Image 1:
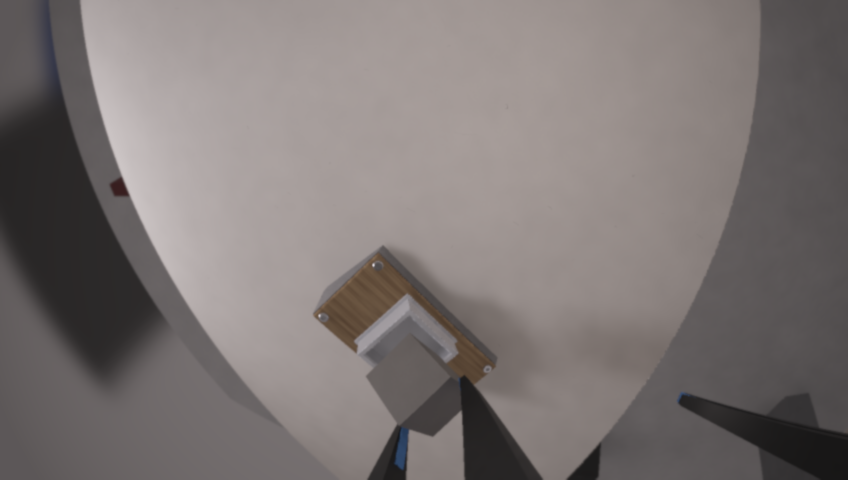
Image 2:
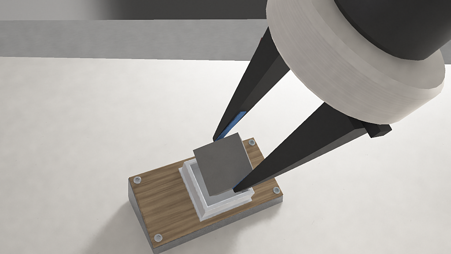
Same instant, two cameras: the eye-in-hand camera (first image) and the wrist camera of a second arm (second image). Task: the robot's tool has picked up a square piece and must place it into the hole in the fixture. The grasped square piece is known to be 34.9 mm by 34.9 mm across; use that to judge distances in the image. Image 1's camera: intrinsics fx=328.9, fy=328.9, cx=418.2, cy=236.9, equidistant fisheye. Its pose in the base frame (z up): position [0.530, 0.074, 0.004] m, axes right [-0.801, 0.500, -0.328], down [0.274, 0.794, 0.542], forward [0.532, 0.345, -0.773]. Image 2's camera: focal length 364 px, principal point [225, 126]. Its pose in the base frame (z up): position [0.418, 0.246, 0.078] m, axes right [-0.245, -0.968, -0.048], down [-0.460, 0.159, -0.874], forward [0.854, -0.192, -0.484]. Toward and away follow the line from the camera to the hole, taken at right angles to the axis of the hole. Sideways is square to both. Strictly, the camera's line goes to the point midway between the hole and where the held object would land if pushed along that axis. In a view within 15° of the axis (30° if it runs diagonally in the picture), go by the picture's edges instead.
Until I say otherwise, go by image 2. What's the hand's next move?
Tilt the square piece's rear end 7° right and 28° away from the camera, pivoting on its leading end. Twist it 3° counterclockwise, as seen from its rear end. Shift the square piece 2.8 mm left and 4.2 mm toward the camera. Then guide it straight in.
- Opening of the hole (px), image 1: [408, 355]
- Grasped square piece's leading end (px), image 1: [404, 365]
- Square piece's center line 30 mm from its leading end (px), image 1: [432, 400]
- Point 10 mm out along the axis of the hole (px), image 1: [409, 363]
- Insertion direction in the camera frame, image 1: [-0.10, -0.19, 0.98]
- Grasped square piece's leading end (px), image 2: [229, 166]
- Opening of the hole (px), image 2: [219, 177]
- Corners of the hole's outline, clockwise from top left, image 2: [190, 164], [229, 151], [248, 190], [207, 206]
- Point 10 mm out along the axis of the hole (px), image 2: [222, 172]
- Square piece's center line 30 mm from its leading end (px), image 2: [225, 164]
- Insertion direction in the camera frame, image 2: [-0.23, 0.49, 0.84]
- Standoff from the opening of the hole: 17.5 mm
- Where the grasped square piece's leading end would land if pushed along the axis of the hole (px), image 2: [224, 175]
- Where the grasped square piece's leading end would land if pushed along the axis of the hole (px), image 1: [402, 350]
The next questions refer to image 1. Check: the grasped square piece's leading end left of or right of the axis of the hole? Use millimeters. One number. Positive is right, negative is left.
-3.3
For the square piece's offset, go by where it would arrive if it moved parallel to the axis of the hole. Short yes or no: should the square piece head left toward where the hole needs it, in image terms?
No
